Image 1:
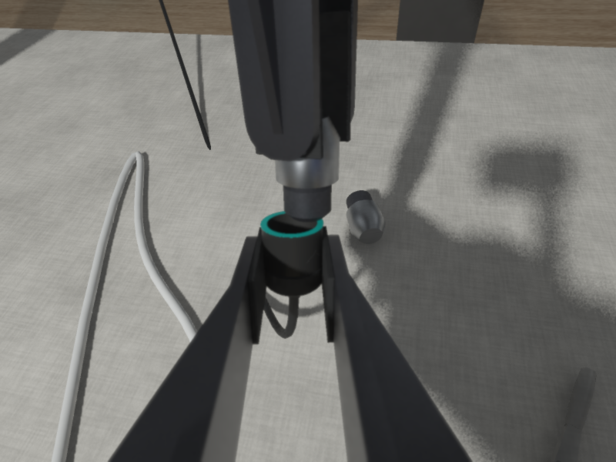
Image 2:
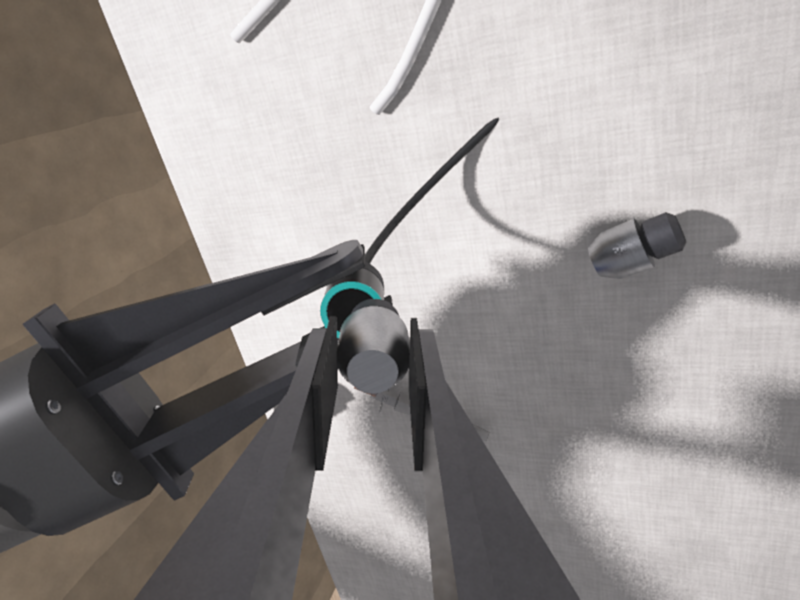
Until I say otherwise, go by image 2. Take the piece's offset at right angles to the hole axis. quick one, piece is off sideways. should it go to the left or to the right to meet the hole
to the left
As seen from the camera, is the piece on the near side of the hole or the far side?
far
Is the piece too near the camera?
No
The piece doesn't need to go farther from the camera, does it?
No, it doesn't.
